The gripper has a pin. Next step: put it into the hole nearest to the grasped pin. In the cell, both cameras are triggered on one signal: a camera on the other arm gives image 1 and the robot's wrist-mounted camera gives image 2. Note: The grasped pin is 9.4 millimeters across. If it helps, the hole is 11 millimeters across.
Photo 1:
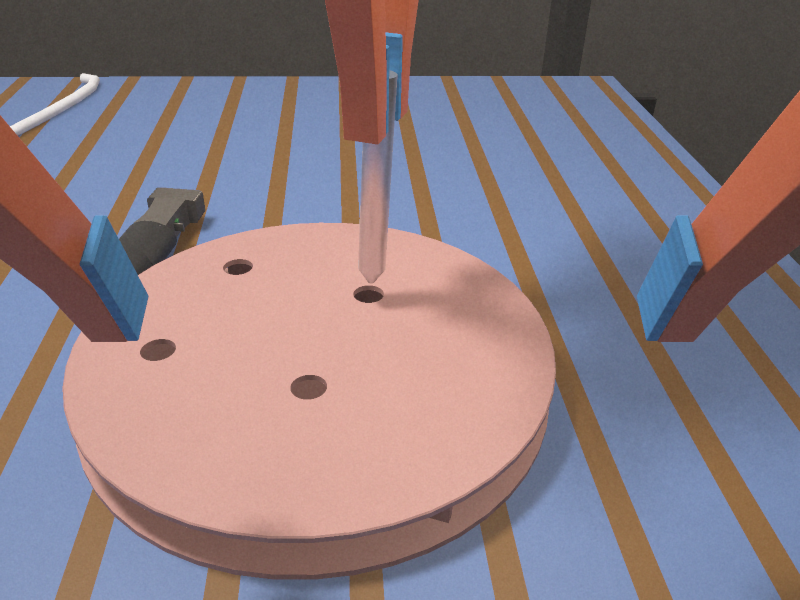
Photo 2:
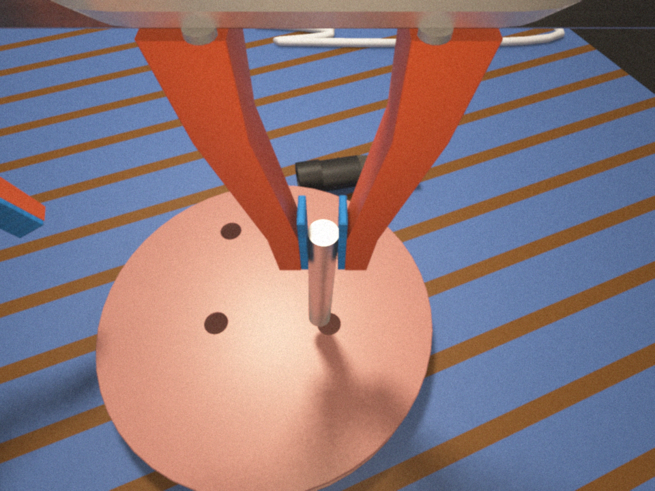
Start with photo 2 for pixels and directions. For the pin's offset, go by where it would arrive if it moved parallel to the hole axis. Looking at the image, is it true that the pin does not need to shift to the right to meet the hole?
No
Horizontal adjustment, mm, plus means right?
4.4 mm
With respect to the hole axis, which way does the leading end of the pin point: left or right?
Left
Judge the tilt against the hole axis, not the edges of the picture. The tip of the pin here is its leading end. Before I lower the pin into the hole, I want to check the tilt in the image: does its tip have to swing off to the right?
Yes
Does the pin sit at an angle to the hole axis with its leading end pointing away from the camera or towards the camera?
Away
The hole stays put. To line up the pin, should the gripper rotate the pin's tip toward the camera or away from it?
Rotate the tip 1.9° toward the camera.
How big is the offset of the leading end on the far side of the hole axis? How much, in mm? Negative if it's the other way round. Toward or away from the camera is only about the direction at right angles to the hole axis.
-2.4
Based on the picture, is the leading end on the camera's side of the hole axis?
Yes
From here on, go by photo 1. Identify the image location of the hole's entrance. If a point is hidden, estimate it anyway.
(368, 294)
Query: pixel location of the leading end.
(371, 281)
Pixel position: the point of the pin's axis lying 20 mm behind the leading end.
(373, 230)
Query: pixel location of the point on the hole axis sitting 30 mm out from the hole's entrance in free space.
(368, 219)
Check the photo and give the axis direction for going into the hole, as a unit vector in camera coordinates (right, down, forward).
[-0.02, 0.82, 0.58]
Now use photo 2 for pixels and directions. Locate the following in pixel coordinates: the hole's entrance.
(328, 323)
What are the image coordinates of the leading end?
(319, 321)
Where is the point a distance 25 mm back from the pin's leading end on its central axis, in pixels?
(320, 297)
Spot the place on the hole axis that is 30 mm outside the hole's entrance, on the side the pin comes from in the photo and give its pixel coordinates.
(329, 294)
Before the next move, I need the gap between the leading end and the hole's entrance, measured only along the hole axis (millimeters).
8.6
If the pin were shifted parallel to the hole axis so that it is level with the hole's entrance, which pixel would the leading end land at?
(319, 328)
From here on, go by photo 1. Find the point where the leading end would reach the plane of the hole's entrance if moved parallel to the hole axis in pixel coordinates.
(371, 301)
